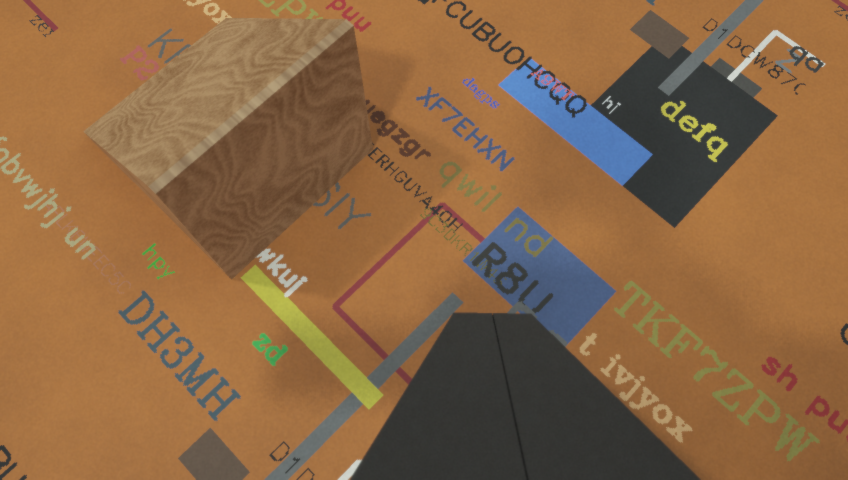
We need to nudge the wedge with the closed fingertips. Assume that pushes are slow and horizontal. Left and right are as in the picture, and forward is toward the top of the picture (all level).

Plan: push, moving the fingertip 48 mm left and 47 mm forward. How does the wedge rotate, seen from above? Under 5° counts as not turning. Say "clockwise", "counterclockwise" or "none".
none

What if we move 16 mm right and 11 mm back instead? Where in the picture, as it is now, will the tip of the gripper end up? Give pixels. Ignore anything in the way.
[592, 392]
